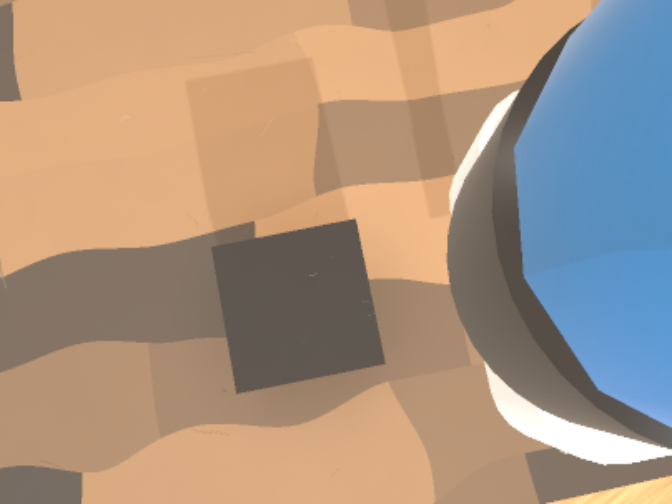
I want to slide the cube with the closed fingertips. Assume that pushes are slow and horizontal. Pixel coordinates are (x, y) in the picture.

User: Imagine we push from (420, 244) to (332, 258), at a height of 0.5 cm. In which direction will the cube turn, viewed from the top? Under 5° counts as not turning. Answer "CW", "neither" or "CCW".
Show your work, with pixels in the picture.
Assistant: In the picture, it goes mostly left.
The center of mass is at (302, 310). Projected to the push's height, it's at (305, 314).
The push's line passes above the center of mass.
Pushing left, above the center of mass, turns it counterclockwise.
Answer: CCW
